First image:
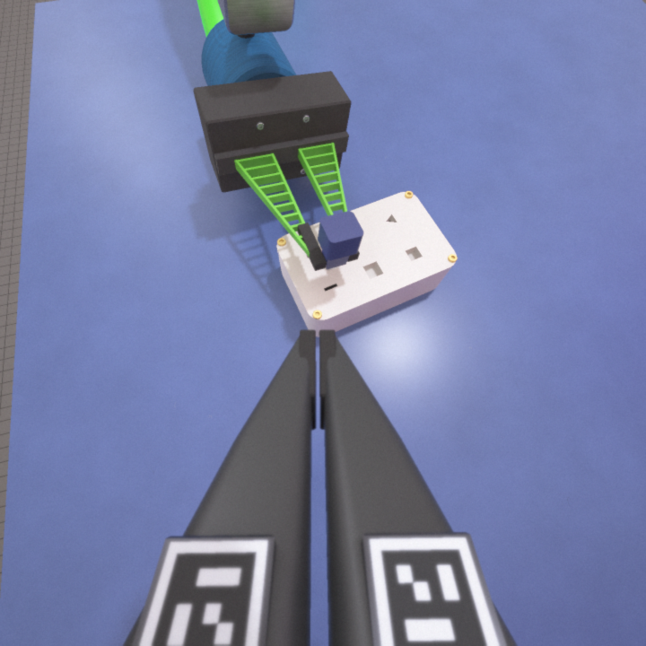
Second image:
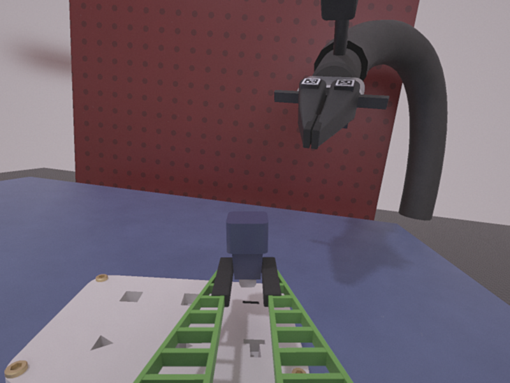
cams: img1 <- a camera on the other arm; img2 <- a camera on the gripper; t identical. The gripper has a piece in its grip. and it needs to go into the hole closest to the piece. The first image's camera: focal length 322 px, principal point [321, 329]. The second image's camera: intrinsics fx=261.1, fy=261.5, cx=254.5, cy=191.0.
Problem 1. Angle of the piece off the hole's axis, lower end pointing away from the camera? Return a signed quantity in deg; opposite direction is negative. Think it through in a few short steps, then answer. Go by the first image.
If it were straight, the piece would be seen about 31° from end-on
It's seen about 36° from end-on
Its back end leans 36 - 31 = 5° further from the camera, so its lower end points nearer to the camera
=> -5
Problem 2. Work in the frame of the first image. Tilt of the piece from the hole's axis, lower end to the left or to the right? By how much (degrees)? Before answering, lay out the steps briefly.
Lower end at [332, 268]
30 mm back along its center line: [338, 239]
If it were straight, that would be at [335, 242]
The difference has a component of 3.7 px to the right
At about 1.65 px/mm, that's 3.7 / 1.65 = 2.2 mm
Its back end leans asin(2.2 / 30) = 4° that way, so its lower end points to the left
=> left, 4 degrees
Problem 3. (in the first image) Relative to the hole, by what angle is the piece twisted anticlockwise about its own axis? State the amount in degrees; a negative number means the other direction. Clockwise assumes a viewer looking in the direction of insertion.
-3
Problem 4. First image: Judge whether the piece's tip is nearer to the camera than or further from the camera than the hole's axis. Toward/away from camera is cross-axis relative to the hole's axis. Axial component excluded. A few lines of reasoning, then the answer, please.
The first image: lower end at [332, 268], hole at [330, 287]
The second image: lower end at [247, 286], hole at [250, 302]
Let g be the gap along the axis, d the offset away from the first image's camera, and s the offset to the right in the first image
s ≈ 0.1 mm
In the first image it looks 13.0 mm out along the axis: 0.46 g + 0.89 d = 13.0
In the second image it looks 8.0 mm out along the axis: 0.82 g - 0.52 d + 0.22 s = 8.0
Solving: g = 14.3 mm, d = 7.2 mm
=> further
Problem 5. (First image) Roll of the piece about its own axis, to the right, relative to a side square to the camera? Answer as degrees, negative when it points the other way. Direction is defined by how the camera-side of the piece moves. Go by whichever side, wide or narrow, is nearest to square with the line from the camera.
33
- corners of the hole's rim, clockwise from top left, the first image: [323, 288], [336, 283], [337, 286], [325, 291]
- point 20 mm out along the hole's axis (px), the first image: [332, 273]
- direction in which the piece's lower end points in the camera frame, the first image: [-0.10, 0.41, 0.91]
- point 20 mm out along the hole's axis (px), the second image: [254, 272]
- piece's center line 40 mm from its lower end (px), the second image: [247, 220]
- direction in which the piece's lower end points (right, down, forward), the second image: [0.00, 0.97, 0.24]
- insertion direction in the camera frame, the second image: [-0.10, 0.97, 0.20]
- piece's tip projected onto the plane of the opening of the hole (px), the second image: [245, 308]
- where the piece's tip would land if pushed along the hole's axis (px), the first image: [331, 278]
